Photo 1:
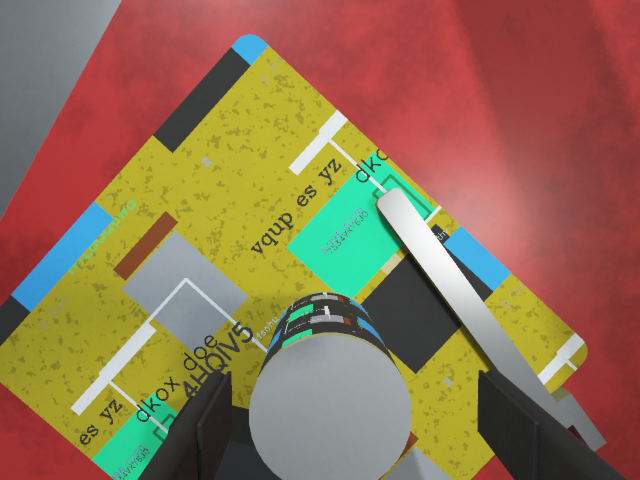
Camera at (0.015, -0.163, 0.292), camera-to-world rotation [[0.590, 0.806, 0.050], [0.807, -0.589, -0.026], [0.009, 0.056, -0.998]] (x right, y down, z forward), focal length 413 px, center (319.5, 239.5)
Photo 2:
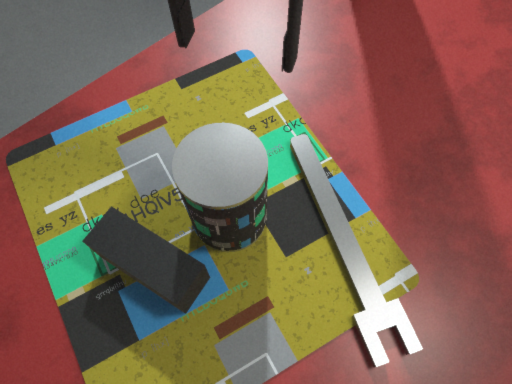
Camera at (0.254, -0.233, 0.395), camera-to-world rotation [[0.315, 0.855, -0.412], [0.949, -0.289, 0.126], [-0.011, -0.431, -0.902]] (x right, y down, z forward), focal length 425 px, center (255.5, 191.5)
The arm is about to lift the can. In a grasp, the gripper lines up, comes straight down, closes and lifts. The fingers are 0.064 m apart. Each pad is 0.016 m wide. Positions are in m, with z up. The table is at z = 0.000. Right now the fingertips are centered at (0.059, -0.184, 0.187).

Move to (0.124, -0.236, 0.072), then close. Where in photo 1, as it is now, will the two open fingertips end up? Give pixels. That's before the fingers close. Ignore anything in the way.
(268, 456) and (384, 455)

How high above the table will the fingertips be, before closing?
0.072 m

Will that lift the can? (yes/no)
no

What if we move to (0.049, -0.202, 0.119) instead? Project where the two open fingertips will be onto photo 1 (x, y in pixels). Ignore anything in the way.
(214, 336) and (365, 335)

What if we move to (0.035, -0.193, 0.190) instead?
(139, 354) and (395, 352)

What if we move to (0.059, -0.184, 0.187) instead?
(231, 402) and (478, 400)

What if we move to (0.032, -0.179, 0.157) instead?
(210, 287) and (405, 286)

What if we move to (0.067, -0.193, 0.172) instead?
(233, 418) and (448, 416)

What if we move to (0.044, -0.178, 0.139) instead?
(246, 304) and (417, 304)

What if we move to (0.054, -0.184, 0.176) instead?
(228, 368) and (451, 367)
